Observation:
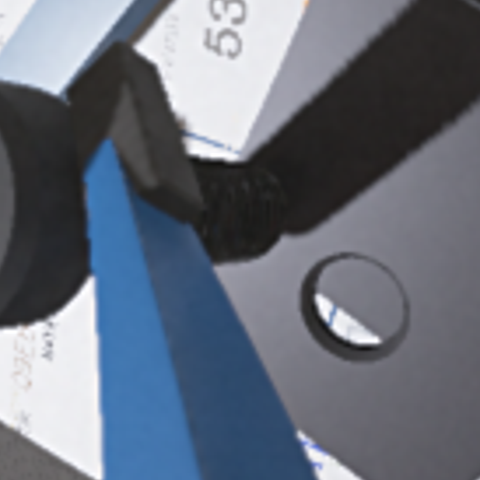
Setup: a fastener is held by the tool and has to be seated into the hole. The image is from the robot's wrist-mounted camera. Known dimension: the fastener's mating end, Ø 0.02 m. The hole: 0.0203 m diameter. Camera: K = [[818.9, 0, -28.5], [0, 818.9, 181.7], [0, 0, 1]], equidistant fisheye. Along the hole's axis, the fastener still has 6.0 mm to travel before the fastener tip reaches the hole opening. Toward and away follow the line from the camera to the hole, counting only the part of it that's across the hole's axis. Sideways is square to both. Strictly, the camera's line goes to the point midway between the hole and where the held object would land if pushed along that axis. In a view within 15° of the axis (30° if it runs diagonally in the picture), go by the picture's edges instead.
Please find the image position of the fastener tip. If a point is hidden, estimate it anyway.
(244, 212)
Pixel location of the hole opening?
(353, 309)
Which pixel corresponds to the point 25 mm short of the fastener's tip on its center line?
(183, 210)
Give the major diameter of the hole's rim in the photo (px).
99
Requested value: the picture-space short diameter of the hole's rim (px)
85
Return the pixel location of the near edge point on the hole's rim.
(386, 279)
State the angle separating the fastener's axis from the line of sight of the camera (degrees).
25
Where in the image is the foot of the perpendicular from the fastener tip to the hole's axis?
(343, 322)
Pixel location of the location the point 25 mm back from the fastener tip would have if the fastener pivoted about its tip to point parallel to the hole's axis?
(180, 260)
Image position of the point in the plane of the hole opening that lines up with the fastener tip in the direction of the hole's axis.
(256, 202)
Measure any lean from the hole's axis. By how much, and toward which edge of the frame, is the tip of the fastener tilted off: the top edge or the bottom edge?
13° toward the bottom edge
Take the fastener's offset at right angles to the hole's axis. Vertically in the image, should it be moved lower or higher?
Lower
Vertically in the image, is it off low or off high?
High
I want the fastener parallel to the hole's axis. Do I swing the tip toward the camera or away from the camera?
toward
